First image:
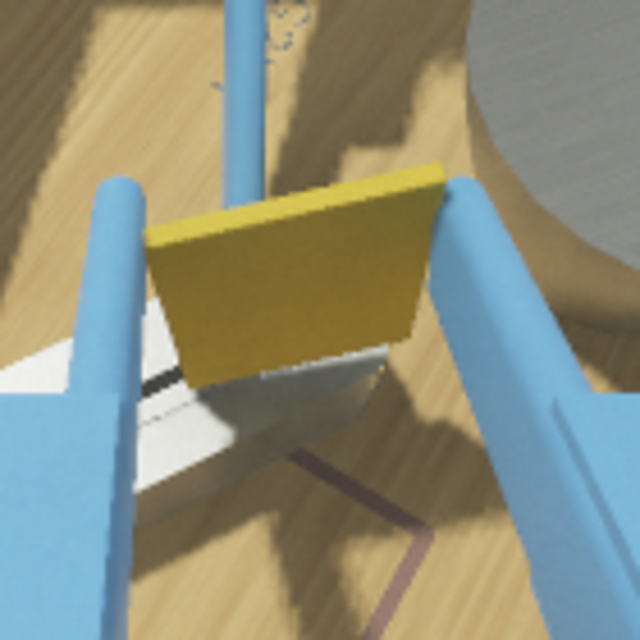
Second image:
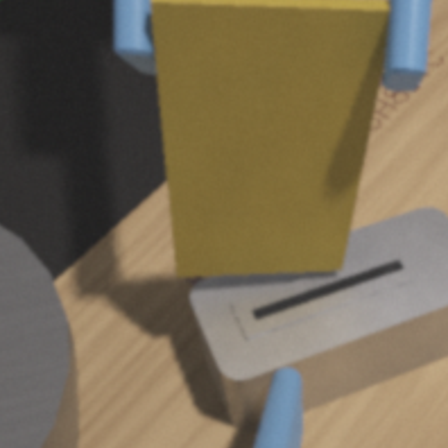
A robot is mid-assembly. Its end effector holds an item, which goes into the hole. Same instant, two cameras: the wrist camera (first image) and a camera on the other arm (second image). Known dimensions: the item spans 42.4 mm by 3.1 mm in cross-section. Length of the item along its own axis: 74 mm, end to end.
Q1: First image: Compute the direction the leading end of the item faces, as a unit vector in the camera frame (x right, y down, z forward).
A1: [0.09, 0.40, 0.91]
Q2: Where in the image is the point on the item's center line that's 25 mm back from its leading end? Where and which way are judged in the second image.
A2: [264, 200]
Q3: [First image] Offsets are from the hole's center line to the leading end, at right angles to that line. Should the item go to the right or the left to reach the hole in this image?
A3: The left
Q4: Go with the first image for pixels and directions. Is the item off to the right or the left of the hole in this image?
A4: The right
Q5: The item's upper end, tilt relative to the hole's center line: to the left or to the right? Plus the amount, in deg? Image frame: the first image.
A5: left, 5°
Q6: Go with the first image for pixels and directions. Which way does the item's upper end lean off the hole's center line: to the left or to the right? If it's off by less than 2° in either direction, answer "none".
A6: left
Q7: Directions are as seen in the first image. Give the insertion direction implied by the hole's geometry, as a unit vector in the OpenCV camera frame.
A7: [0.00, 0.45, 0.89]
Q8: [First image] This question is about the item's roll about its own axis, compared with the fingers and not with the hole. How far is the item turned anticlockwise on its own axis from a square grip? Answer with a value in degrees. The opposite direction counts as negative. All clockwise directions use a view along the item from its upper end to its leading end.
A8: 12
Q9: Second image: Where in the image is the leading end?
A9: [260, 269]
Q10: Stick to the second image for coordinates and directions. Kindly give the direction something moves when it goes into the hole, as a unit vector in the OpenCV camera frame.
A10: [-0.06, 0.48, 0.88]
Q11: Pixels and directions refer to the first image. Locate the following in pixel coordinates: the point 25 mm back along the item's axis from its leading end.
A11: [295, 316]
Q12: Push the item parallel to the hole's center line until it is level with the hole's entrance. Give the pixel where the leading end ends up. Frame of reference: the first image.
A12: [294, 367]
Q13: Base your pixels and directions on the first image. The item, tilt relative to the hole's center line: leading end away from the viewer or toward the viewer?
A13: away
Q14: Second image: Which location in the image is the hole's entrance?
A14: [329, 288]
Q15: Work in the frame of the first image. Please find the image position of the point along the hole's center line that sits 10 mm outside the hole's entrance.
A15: [201, 344]
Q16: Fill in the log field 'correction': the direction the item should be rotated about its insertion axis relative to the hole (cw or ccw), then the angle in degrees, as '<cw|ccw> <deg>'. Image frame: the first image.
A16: ccw 15
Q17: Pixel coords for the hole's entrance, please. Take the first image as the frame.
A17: [200, 362]
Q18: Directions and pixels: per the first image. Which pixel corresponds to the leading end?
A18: [297, 357]
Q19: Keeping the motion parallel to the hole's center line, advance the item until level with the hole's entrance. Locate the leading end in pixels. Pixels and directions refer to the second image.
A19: [261, 282]
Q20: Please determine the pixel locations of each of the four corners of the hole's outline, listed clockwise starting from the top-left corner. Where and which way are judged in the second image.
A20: [251, 310], [398, 259], [404, 268], [255, 320]
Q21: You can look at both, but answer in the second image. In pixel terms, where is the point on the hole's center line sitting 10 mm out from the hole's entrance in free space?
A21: [330, 266]
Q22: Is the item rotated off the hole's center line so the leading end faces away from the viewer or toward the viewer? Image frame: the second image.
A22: toward
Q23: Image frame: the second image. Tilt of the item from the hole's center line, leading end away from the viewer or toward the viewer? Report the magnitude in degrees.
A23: toward, 3°
